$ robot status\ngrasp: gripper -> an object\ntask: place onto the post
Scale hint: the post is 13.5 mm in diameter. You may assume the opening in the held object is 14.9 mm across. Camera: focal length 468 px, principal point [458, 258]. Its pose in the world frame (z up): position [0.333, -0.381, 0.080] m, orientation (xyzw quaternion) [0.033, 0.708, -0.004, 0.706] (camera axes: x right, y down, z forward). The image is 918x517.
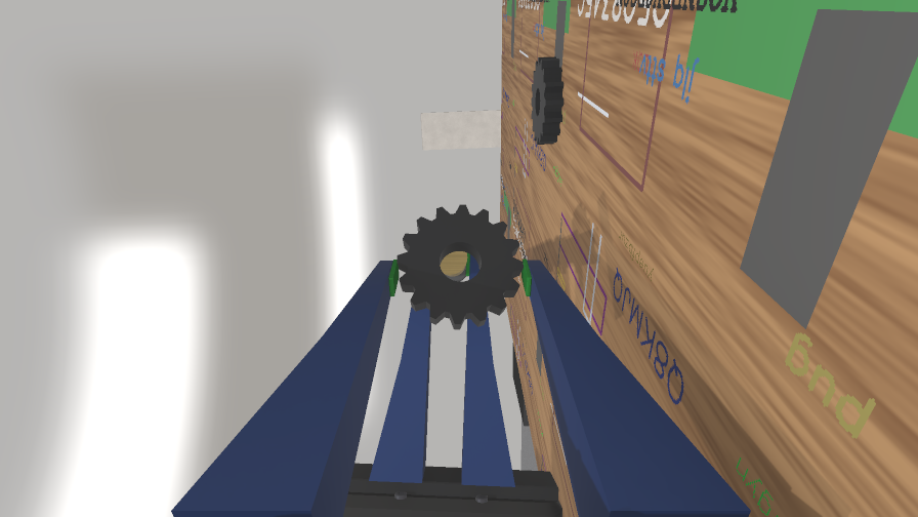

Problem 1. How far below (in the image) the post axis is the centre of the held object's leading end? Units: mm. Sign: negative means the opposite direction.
5.1
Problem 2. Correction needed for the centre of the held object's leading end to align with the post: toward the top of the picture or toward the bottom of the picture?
up
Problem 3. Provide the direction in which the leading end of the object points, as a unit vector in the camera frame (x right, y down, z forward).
[-0.04, 0.34, 0.94]
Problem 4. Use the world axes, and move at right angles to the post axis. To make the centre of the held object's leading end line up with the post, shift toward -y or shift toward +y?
-y
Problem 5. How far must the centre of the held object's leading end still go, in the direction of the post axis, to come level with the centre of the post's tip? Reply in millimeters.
Unclear from nearly end-on: about 0 to 14 mm. A side view would settle it.
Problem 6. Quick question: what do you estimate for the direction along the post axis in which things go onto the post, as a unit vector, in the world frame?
[1.00, 0.00, 0.00]
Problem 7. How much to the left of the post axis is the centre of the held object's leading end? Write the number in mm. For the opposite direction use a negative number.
-3.7
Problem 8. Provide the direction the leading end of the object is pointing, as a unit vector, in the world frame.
[0.95, 0.29, 0.05]
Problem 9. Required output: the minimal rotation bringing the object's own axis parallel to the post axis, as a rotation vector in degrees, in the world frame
[0, 3, -17]
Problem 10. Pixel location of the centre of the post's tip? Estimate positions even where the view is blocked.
[450, 257]
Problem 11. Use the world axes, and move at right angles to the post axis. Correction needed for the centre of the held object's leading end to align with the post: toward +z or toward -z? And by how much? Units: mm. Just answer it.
3.4 mm +z
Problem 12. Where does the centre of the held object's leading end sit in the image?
[459, 269]
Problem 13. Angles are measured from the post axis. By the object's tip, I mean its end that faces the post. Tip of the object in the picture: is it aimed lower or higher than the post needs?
lower
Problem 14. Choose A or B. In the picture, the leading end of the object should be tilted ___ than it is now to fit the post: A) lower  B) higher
B
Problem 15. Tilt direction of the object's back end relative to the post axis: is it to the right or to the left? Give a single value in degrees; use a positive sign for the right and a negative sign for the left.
2.4
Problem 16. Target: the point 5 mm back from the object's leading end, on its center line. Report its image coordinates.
[460, 265]
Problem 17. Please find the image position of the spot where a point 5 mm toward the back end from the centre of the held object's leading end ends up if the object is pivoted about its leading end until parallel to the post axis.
[459, 269]
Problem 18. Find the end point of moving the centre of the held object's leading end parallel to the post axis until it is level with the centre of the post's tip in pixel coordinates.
[459, 270]
